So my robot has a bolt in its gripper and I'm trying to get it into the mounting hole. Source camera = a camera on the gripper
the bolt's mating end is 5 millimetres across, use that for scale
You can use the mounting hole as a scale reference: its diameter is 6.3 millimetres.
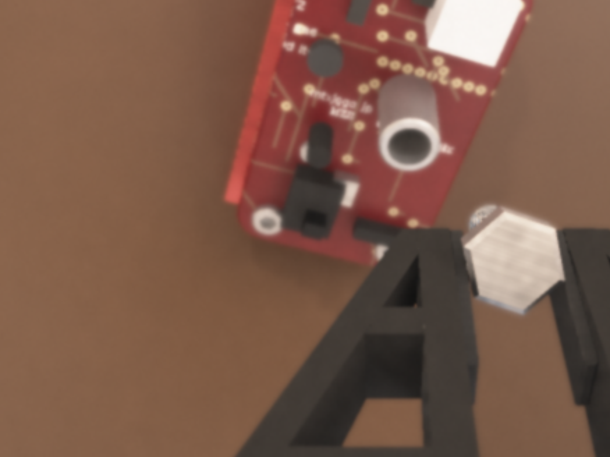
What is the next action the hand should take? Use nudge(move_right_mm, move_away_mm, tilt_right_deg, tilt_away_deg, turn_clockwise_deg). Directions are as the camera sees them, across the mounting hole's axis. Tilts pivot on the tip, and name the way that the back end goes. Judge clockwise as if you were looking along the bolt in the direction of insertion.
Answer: nudge(-8.9, 6.8, -2, 31, 0)
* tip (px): (490, 227)
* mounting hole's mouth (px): (409, 146)
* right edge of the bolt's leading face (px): (512, 224)
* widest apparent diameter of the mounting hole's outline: 44 px
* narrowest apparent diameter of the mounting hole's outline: 37 px
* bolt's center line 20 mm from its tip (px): (511, 259)
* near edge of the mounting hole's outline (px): (407, 128)
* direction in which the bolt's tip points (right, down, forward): [0.04, -0.11, 0.99]
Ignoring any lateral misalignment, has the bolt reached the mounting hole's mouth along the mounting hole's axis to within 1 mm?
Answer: no
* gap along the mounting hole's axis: 28.2 mm
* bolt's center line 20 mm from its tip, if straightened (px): (513, 363)
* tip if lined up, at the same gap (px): (417, 281)
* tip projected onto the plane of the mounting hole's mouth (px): (468, 98)
